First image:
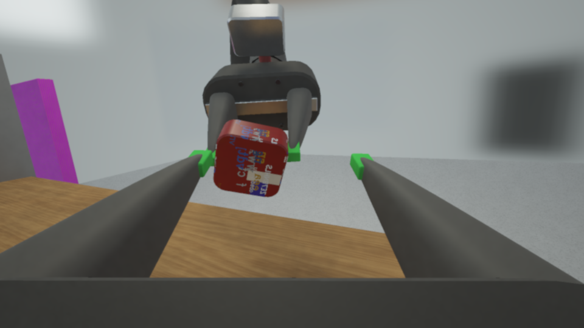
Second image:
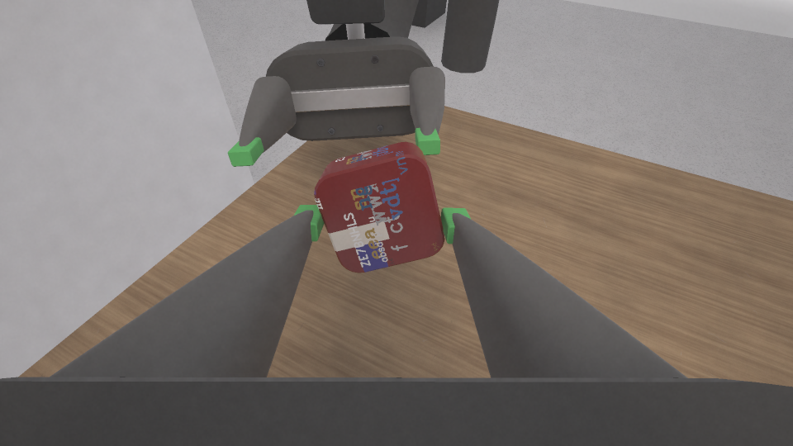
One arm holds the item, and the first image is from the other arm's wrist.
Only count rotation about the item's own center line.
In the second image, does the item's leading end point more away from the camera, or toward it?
Away
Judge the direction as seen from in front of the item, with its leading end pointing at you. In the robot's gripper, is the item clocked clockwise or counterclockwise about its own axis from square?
Clockwise
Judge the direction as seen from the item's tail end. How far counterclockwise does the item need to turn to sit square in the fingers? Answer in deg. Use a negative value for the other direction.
-16.5
